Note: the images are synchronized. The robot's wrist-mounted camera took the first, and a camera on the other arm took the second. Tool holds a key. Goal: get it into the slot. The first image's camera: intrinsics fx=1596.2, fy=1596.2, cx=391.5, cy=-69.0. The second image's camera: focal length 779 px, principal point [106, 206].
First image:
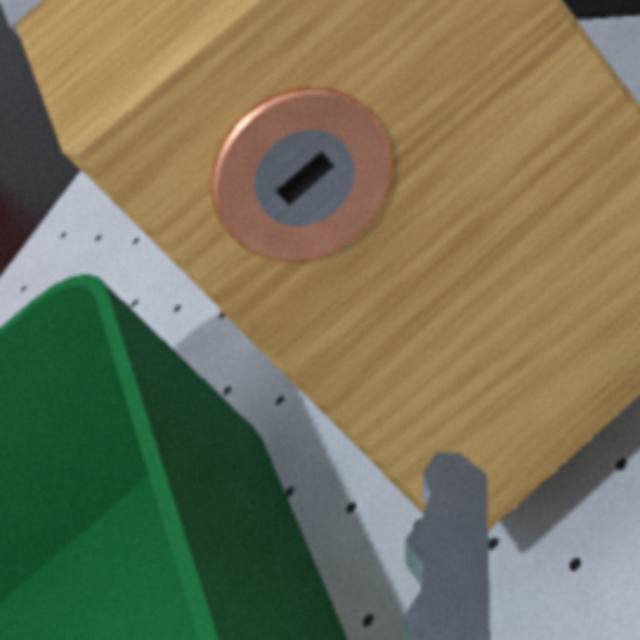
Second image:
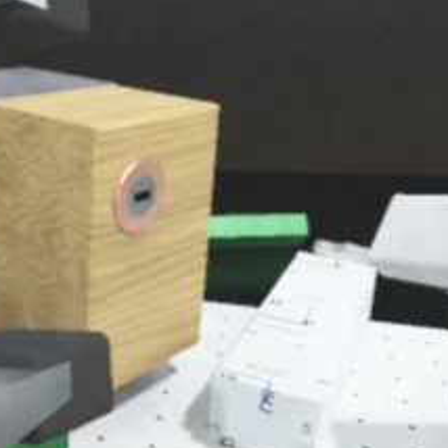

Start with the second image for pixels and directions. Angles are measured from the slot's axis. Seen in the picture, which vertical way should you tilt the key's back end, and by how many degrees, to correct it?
Down, 5°
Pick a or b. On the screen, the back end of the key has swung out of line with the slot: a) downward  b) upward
b
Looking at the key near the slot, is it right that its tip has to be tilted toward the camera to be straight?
Yes
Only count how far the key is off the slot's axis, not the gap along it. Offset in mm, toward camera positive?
4 mm
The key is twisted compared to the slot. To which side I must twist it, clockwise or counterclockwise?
Counterclockwise
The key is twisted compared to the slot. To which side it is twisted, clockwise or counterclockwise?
Clockwise
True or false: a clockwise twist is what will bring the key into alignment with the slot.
False
